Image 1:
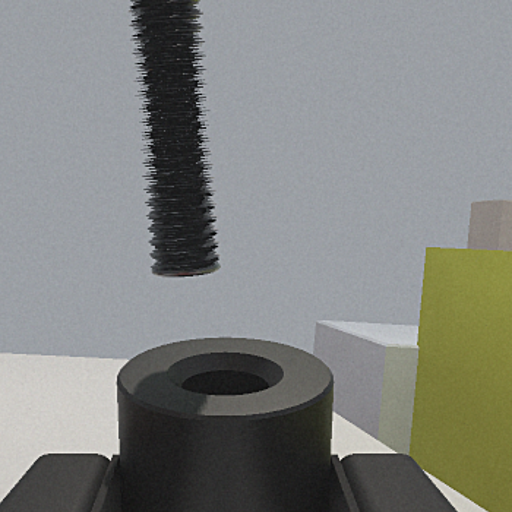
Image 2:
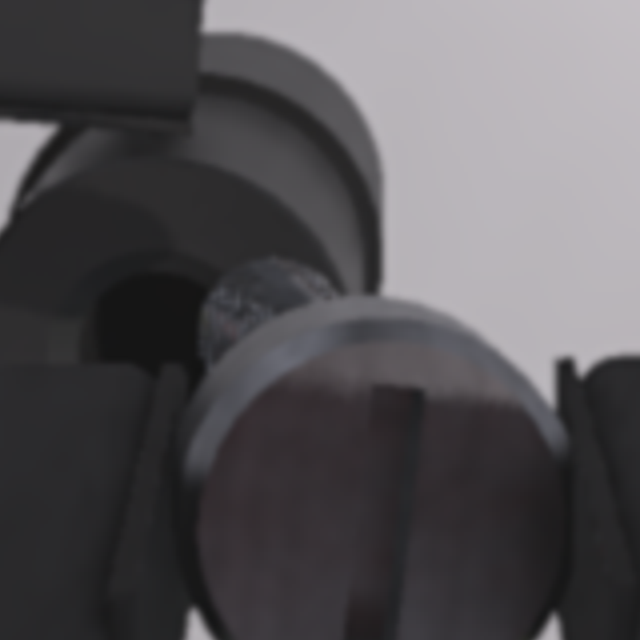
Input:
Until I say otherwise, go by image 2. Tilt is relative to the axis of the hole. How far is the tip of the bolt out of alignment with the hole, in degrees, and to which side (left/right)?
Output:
7 degrees, left
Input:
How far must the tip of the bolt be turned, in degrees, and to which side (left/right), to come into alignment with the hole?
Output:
7 degrees, right
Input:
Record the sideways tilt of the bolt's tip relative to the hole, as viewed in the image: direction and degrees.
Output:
Left, 7°
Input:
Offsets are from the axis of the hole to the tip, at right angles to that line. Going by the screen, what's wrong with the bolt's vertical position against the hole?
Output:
It's high
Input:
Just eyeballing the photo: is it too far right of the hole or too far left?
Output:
It's too far right.
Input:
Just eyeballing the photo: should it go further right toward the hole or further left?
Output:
It should go further left.
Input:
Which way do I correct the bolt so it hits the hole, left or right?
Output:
left
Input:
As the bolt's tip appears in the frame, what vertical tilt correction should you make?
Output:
Tip tilted up
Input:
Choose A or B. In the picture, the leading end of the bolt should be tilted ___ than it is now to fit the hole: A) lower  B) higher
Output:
B
